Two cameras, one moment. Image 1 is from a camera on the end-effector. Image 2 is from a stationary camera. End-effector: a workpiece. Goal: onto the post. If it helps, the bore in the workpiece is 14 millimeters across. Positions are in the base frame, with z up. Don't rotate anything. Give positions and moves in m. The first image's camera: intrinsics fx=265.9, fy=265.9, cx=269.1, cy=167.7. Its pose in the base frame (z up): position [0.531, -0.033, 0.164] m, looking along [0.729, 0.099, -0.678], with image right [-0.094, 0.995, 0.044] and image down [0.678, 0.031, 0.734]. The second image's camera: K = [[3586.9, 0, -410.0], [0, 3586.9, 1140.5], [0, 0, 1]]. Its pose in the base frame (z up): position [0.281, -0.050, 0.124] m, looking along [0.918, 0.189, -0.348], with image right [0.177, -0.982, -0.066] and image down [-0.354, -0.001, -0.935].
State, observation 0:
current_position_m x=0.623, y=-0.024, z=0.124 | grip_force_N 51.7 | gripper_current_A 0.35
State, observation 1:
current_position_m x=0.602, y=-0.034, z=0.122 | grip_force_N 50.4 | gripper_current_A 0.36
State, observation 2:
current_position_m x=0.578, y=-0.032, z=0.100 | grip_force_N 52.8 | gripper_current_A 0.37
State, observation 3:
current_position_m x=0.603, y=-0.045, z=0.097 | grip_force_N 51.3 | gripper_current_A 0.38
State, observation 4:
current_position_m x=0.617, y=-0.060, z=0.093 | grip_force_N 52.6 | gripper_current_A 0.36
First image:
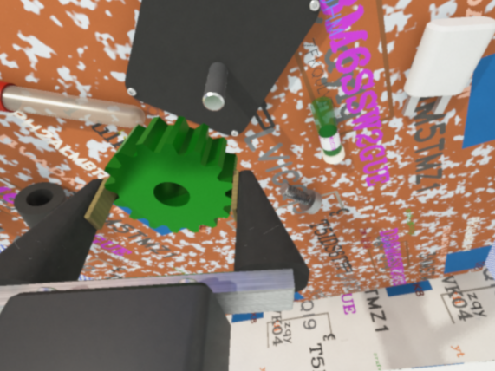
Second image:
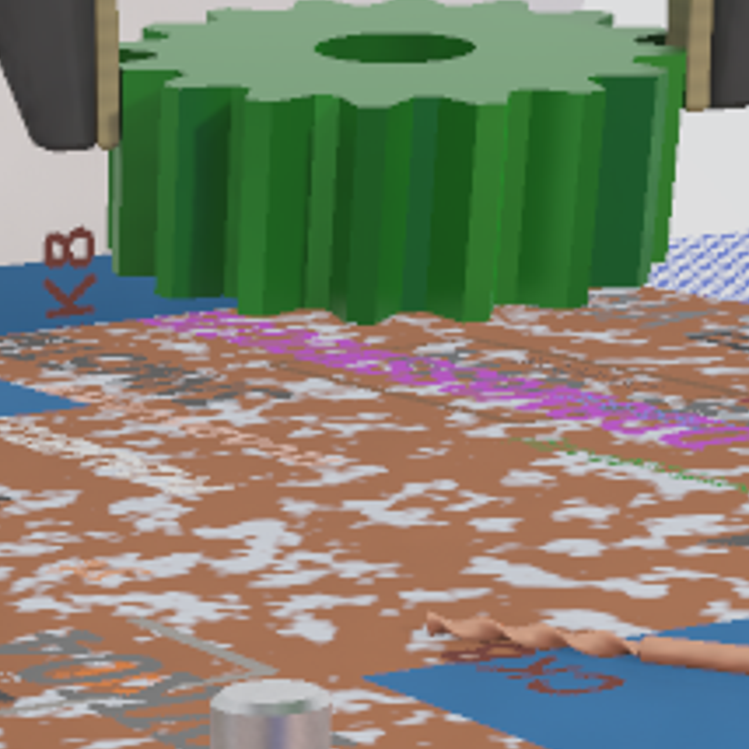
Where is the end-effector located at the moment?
x=0.617, y=-0.060, z=0.093
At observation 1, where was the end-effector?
x=0.602, y=-0.034, z=0.122
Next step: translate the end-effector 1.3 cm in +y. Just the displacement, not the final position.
x=0.000, y=0.013, z=0.000
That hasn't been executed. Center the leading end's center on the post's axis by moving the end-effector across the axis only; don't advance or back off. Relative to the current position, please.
x=-0.007, y=0.010, z=0.000
